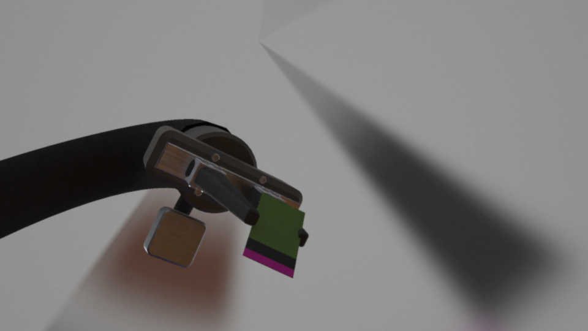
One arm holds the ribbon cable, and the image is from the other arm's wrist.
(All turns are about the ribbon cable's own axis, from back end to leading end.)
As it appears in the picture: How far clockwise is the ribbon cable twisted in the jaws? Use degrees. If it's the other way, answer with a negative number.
-8
